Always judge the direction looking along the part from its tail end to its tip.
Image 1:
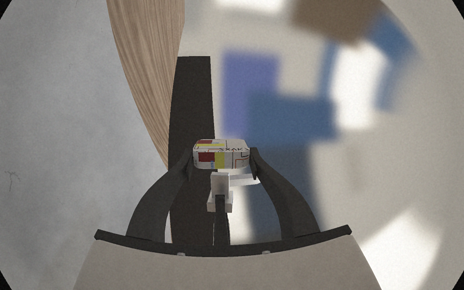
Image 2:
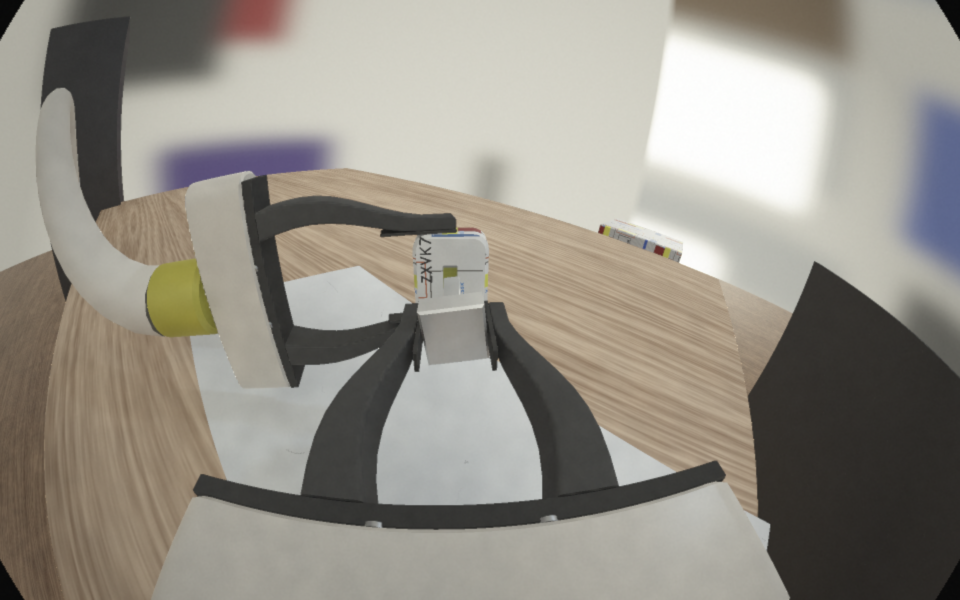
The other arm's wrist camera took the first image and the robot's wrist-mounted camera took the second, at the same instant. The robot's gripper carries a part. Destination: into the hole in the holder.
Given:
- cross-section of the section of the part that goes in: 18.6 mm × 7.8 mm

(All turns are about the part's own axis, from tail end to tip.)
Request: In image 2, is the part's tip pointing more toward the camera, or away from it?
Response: Away
